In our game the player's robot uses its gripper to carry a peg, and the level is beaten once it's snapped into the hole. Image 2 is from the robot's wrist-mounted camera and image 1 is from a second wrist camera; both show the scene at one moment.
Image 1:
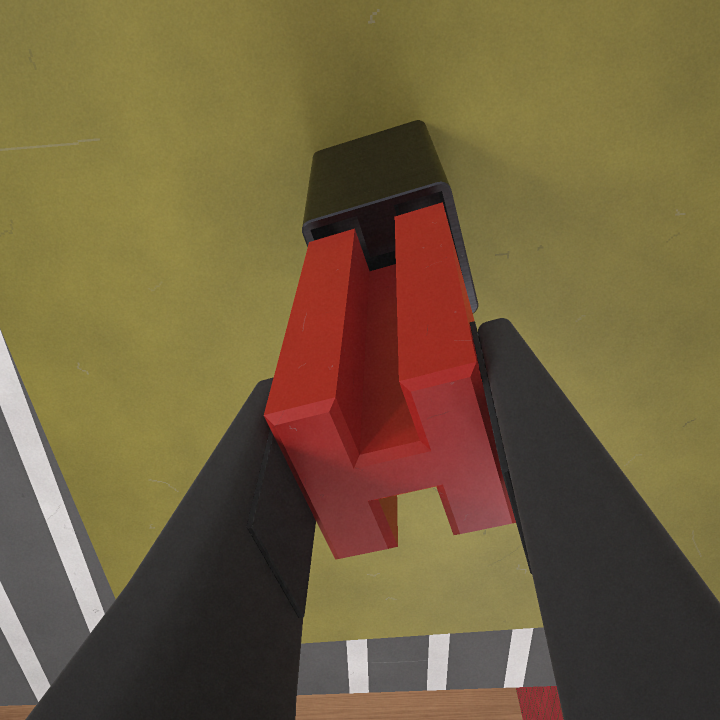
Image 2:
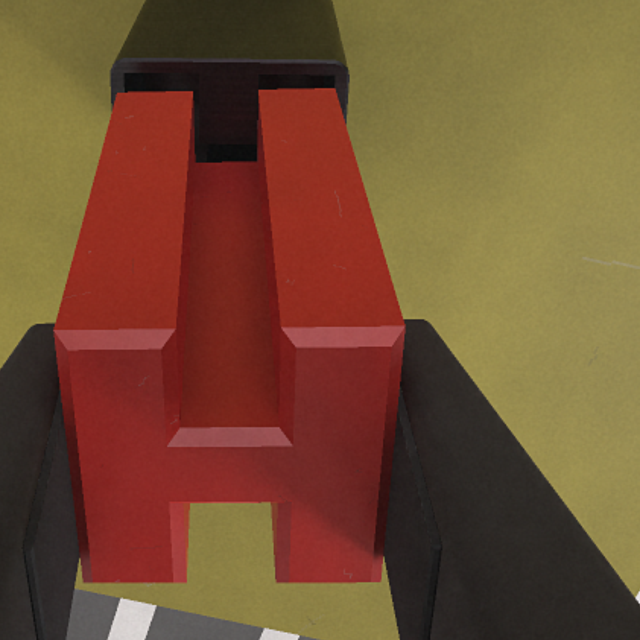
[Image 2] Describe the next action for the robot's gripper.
Swing the peg's back end 3° to the left, pivoting on its leading end. Then guide it straight in.
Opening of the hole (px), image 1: (393, 270)
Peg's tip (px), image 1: (394, 281)
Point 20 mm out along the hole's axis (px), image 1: (399, 313)
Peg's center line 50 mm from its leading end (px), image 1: (397, 419)
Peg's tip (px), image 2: (226, 187)
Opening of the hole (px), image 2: (227, 174)
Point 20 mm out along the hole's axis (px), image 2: (221, 230)
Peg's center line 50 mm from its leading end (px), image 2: (229, 389)
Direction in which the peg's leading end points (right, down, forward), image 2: [0.03, -0.53, 0.85]
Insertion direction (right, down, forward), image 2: [0.07, -0.50, 0.86]
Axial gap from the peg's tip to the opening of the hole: 5.4 mm
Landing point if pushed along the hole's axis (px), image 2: (228, 174)
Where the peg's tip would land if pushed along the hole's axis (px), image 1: (393, 270)
